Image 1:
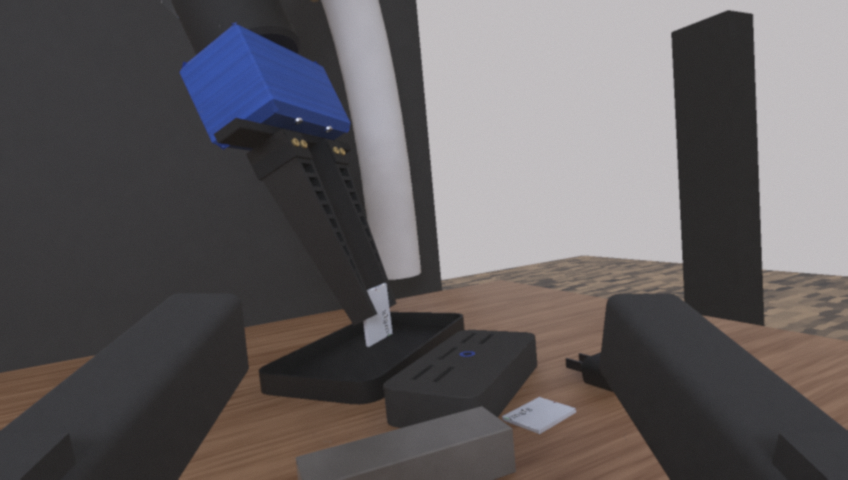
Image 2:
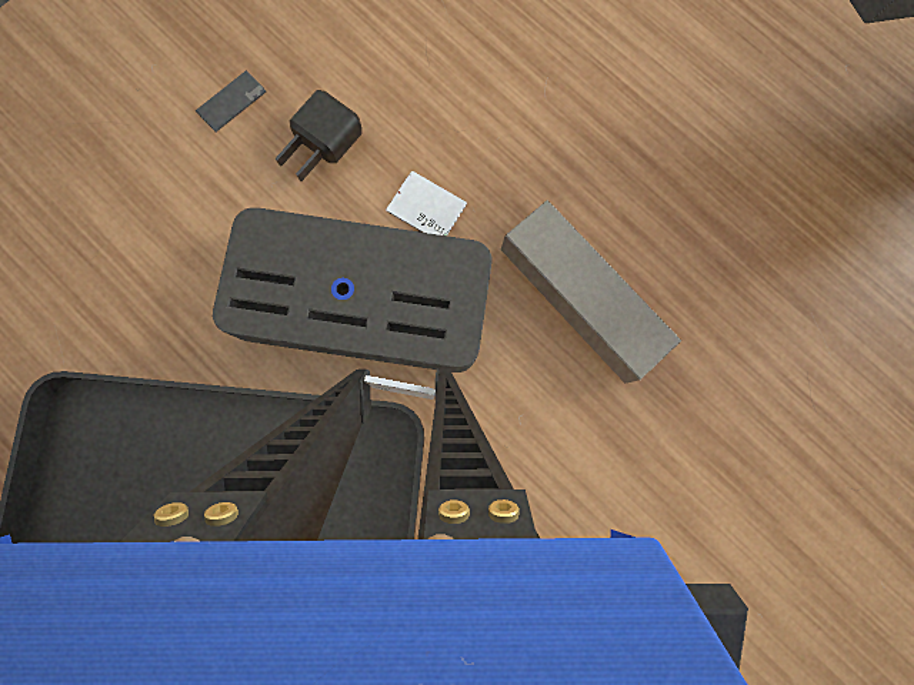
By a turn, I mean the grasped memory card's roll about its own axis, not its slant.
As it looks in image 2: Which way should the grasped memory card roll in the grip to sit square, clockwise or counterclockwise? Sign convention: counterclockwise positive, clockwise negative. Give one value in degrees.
11

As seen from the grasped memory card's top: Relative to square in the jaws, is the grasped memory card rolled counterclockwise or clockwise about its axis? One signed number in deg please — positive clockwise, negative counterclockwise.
11

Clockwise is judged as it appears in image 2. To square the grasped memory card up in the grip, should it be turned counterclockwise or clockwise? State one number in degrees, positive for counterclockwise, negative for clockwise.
11
